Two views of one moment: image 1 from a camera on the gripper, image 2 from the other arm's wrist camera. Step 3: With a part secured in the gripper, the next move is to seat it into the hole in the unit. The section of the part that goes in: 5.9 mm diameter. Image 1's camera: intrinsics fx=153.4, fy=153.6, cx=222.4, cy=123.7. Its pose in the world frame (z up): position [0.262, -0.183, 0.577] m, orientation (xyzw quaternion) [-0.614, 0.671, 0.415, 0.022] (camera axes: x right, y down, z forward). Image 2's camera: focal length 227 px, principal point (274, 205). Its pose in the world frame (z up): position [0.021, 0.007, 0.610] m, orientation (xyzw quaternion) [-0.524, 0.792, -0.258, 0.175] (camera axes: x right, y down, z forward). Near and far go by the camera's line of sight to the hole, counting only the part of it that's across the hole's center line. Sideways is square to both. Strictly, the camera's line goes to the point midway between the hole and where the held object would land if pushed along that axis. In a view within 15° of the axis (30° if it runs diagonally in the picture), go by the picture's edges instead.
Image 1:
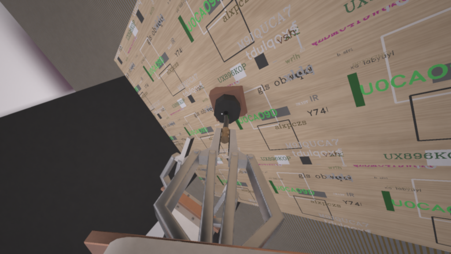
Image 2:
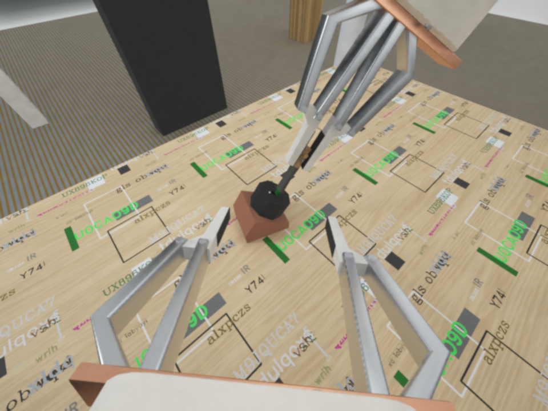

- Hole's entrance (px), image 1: (226, 112)
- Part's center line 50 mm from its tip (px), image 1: (225, 135)
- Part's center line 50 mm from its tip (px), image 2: (301, 156)
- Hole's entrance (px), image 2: (274, 192)
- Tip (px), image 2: (277, 193)
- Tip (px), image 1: (226, 116)
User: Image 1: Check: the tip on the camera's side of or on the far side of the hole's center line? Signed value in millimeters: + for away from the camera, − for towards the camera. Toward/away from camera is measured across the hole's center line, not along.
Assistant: 4.2
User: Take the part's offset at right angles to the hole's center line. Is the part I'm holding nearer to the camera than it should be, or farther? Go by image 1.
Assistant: It's farther than it should be.
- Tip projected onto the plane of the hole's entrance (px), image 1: (226, 115)
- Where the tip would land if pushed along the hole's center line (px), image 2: (275, 195)
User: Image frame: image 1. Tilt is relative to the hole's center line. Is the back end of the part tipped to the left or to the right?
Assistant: left
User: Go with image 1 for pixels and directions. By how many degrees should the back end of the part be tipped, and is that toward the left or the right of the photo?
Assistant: 2°, toward the right.
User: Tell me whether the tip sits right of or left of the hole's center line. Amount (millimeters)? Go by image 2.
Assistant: Right, 3.3 mm
